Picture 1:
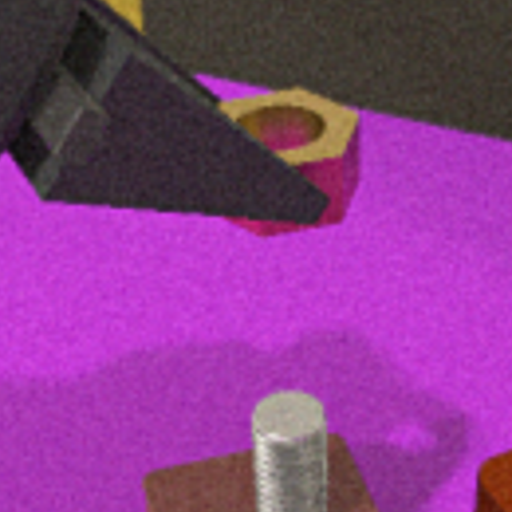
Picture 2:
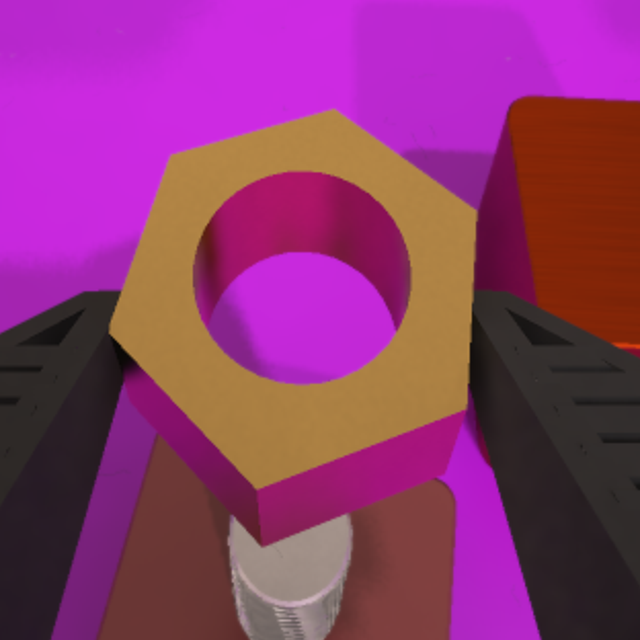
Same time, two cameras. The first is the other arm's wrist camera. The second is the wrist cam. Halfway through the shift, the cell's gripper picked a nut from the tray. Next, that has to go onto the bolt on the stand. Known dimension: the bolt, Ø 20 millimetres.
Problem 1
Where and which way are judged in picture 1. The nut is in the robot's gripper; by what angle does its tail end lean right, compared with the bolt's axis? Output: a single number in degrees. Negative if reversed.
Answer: -0.8
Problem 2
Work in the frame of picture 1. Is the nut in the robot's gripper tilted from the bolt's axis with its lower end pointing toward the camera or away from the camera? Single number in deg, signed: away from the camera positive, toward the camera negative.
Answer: -1.0
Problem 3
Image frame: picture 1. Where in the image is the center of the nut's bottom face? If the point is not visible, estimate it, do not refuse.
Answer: x=282, y=194
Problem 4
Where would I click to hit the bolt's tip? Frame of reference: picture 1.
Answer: x=289, y=413
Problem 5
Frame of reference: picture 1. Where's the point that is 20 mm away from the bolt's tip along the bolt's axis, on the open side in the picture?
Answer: x=287, y=354
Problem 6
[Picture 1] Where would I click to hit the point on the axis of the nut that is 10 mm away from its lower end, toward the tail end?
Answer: x=280, y=155
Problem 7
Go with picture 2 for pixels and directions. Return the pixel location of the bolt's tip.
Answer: x=290, y=528
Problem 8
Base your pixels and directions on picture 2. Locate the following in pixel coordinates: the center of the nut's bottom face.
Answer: x=301, y=344
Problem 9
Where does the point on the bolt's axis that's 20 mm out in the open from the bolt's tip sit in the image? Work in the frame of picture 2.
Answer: x=293, y=487
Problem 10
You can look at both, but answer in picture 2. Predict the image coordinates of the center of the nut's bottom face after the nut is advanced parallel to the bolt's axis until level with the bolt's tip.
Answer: x=290, y=526
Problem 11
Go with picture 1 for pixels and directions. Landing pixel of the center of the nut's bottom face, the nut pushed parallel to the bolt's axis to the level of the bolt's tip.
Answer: x=290, y=413
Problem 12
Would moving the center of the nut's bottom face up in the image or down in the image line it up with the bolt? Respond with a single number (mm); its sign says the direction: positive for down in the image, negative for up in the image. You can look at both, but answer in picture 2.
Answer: 0.2
